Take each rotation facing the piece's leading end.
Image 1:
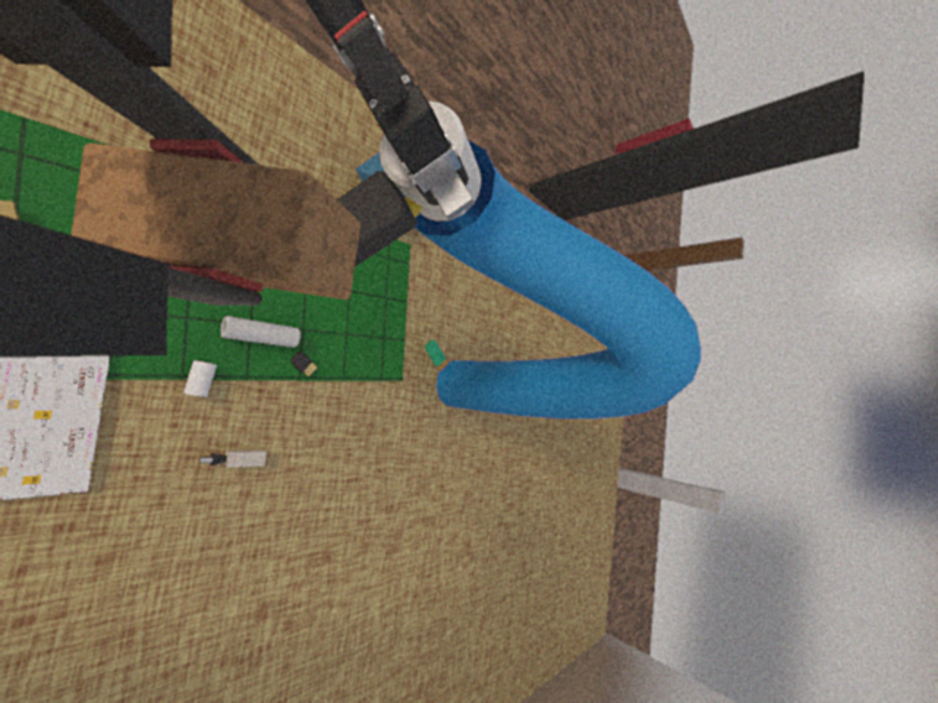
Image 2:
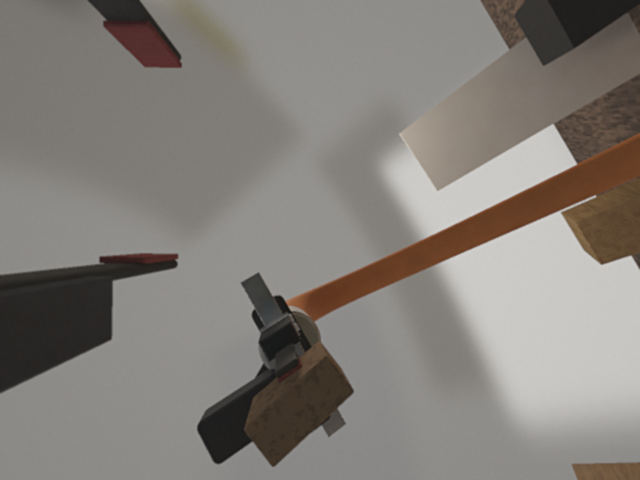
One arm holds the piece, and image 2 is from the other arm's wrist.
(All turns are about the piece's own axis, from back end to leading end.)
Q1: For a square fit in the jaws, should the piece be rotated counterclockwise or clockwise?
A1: Clockwise
